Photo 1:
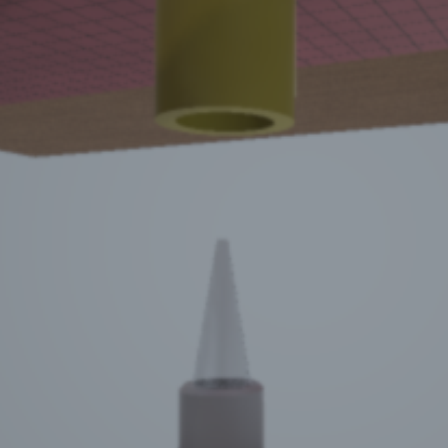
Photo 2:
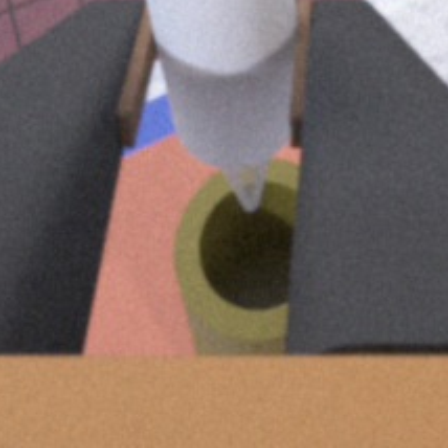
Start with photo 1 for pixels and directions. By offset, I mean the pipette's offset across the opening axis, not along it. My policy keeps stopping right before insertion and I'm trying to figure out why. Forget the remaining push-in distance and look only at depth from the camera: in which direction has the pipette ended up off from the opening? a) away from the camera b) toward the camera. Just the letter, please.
b
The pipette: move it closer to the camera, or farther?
Farther
